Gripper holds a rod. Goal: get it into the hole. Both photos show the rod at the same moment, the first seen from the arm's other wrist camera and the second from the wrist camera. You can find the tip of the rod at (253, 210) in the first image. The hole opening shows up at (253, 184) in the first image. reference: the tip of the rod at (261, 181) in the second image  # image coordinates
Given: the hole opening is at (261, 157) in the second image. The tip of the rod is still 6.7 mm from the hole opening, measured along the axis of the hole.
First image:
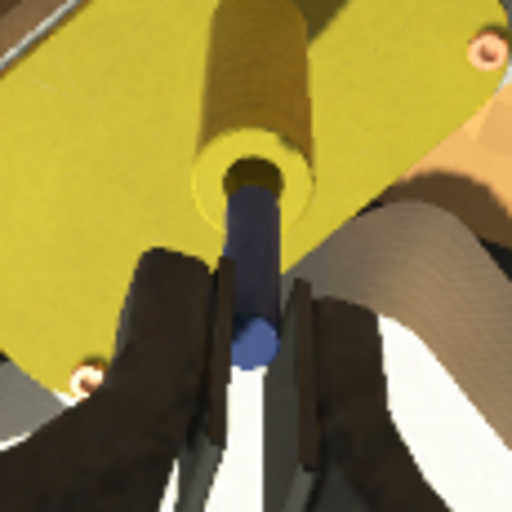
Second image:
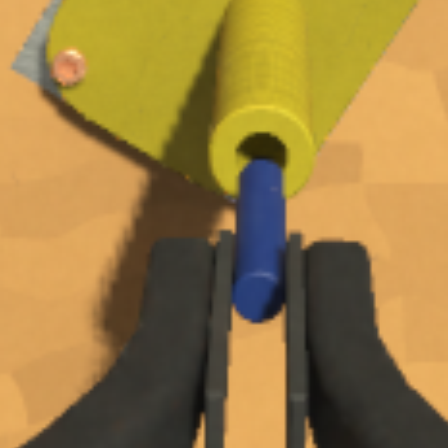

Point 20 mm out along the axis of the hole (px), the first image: (251, 270)
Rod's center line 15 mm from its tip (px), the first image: (251, 277)
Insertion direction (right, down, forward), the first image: [-0.01, -0.19, 0.98]
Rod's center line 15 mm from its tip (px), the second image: (259, 240)
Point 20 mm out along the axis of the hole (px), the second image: (259, 233)
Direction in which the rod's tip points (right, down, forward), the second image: [-0.01, -0.19, 0.98]
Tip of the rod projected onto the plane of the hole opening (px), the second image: (261, 157)
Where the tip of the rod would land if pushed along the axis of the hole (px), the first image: (253, 183)

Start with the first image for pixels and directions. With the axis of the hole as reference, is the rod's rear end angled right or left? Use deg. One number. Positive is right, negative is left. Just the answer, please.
-0.1
